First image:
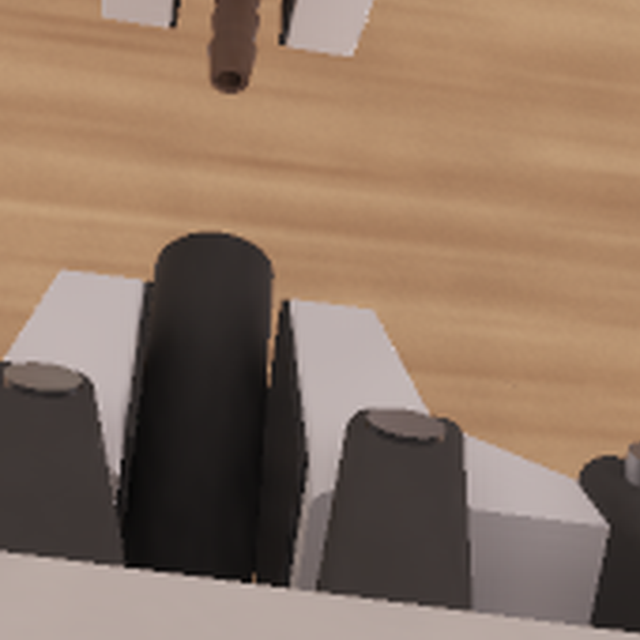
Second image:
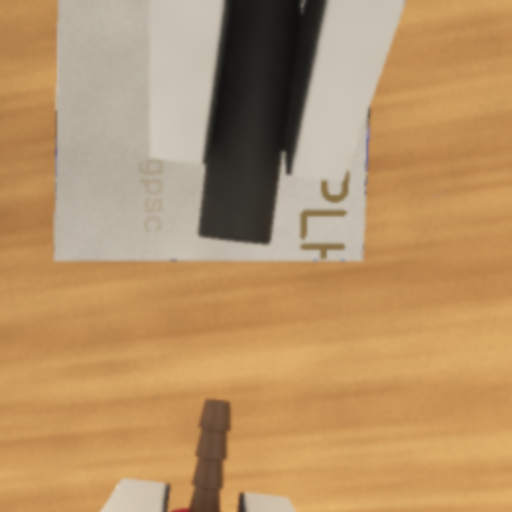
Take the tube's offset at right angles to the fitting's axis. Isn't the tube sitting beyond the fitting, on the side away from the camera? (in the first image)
Yes

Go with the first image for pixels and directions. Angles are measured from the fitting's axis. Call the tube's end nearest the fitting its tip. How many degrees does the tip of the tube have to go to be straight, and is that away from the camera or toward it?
3°, toward the camera
